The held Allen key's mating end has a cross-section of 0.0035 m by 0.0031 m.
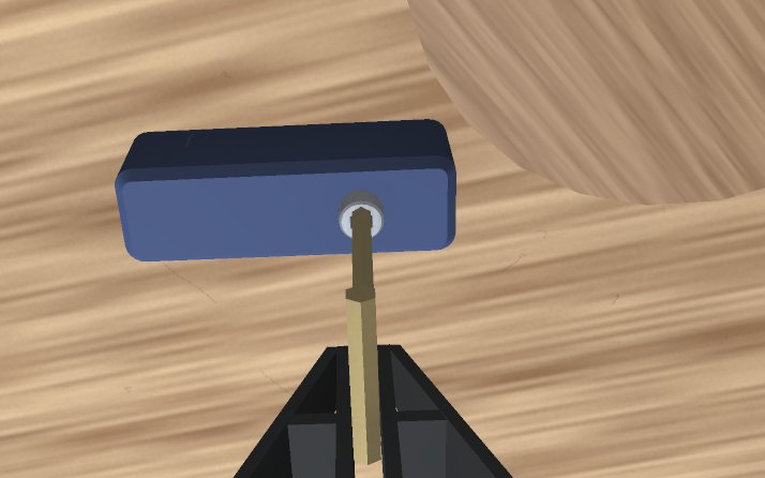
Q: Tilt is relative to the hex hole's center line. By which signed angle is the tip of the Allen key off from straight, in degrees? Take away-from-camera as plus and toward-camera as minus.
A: +2.2°
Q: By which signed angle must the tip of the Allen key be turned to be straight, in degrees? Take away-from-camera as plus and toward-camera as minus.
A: -2.2°
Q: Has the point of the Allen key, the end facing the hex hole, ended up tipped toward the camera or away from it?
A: Away from it
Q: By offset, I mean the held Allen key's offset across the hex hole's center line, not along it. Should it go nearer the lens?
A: No
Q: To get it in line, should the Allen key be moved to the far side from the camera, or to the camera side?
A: To the far side from the camera, 3 mm.
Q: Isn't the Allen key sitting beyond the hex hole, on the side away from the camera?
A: No
